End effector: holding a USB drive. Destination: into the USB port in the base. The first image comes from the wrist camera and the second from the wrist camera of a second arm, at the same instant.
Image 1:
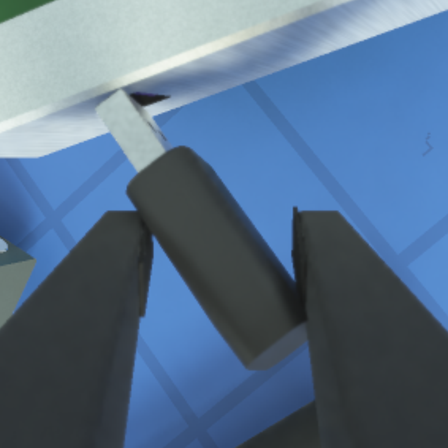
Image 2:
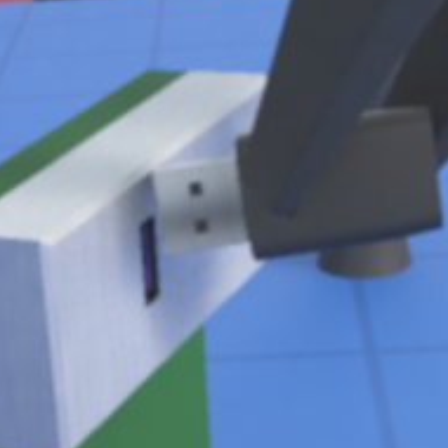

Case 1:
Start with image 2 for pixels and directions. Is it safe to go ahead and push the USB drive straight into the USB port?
Not yet. Swing the USB drive's rear end 14 deg toward the bottom of the picture and 19 deg nearer to the camera, pivoting on its leading end. Twist it 12 deg anticlockwise, as seen from its rear end. Move the USB drive 6.9 mm toward the bottom of the picture and 2.5 mm further from the camera. Then push it straight in.

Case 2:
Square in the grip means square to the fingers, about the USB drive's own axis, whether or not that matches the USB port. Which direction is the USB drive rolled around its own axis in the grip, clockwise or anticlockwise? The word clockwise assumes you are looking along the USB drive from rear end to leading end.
Anticlockwise
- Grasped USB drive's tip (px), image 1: [121, 109]
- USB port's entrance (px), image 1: [139, 100]
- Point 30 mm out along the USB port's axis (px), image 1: [197, 303]
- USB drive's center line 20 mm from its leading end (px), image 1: [202, 225]
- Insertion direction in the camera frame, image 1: [-0.28, -0.94, 0.20]
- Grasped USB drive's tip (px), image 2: [159, 212]
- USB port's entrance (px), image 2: [149, 261]
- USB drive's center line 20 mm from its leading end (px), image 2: [300, 189]
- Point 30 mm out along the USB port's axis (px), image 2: [351, 280]
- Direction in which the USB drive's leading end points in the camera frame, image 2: [-0.98, 0.14, 0.15]
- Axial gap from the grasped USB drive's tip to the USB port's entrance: 1.9 mm
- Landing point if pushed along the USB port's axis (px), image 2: [147, 211]
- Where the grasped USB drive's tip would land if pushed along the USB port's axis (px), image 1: [118, 96]

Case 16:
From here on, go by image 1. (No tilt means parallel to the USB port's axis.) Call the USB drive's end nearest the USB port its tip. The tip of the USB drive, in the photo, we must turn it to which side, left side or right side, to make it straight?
right

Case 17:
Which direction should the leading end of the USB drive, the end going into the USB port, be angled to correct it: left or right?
right
